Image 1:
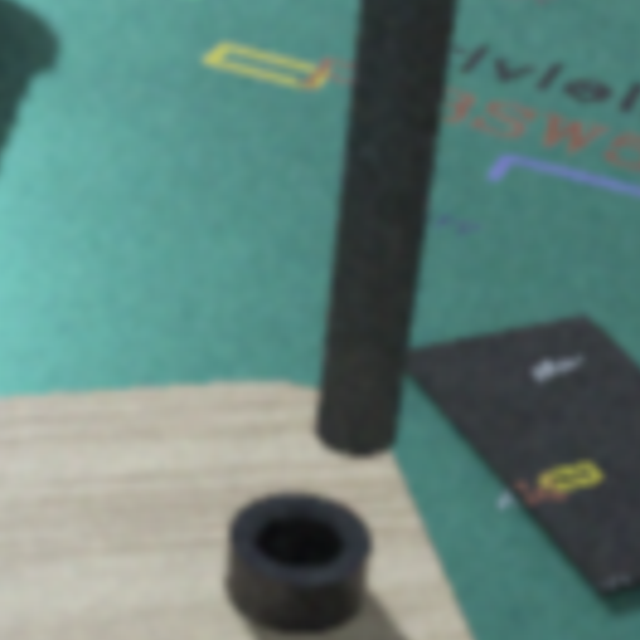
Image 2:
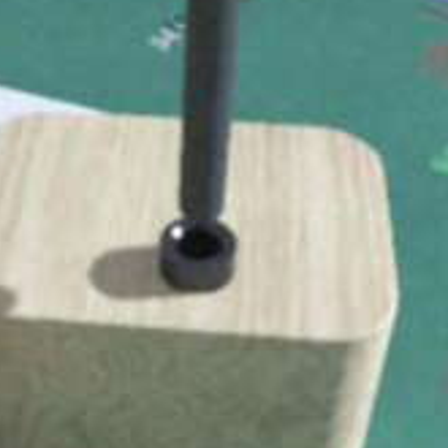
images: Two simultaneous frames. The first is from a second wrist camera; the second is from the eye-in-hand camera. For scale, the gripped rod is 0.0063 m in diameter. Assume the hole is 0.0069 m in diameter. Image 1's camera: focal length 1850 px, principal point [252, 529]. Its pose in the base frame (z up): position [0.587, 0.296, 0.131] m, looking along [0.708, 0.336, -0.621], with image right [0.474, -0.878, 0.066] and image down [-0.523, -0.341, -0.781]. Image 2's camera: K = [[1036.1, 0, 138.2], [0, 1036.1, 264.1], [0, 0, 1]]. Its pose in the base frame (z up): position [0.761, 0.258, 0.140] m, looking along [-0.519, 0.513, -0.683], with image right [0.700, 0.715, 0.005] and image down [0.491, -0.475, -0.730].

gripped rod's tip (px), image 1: [355, 433]
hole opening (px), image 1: [300, 536]
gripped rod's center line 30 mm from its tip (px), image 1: [402, 49]
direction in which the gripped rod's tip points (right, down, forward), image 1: [-0.07, 0.78, 0.62]
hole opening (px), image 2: [198, 241]
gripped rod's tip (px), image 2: [201, 207]
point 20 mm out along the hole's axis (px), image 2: [205, 124]
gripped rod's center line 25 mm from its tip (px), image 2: [211, 42]
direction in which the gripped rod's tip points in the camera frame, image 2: [-0.01, 0.73, 0.68]
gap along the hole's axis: 0.91 cm
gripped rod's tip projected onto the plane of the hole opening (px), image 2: [198, 257]
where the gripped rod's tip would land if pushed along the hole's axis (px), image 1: [343, 531]
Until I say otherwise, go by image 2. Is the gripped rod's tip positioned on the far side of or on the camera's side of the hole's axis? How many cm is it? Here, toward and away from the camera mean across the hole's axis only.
camera's side, 0.35 cm
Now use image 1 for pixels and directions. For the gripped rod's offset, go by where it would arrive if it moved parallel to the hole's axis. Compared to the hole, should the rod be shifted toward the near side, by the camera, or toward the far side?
Toward the near side, 1.2 mm.
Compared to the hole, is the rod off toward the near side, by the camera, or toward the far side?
Toward the far side, 1.2 mm.
